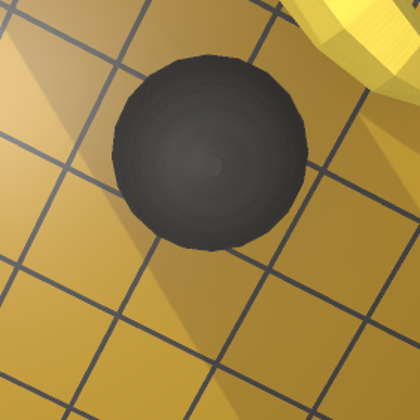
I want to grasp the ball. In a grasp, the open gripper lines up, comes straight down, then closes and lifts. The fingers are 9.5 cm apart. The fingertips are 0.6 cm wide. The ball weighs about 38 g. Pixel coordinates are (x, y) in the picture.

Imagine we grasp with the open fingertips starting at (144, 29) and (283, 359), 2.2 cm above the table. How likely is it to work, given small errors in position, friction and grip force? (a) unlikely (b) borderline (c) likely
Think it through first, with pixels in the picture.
Way in: clear.
The fingers overlap it by 2.7 cm from their tips.
Width at the pads: 4.9 cm
Once gripped, the pads press on it head-on.
Weight: about 38 g
Center of mass: (209, 153), 0.3 cm horizontally from the middle of where it's gripped
The pads can hold that.
Answer: c
